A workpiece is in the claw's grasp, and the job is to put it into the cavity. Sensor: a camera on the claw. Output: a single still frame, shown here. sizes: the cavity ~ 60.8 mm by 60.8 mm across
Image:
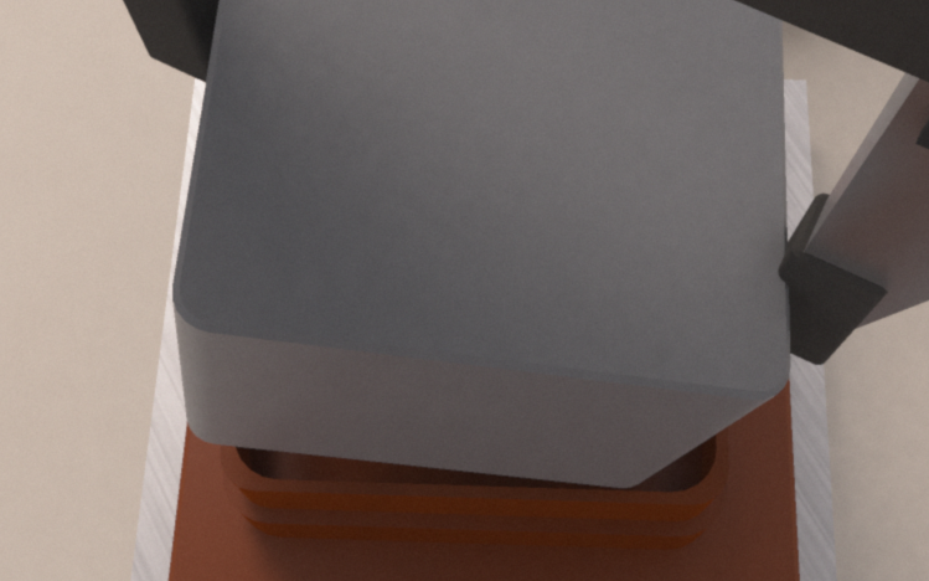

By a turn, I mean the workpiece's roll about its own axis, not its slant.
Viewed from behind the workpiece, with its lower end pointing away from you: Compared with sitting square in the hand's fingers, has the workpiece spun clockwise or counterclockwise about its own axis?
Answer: counterclockwise
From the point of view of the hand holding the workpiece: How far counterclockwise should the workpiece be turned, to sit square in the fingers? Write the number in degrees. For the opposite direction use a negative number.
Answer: -23.4
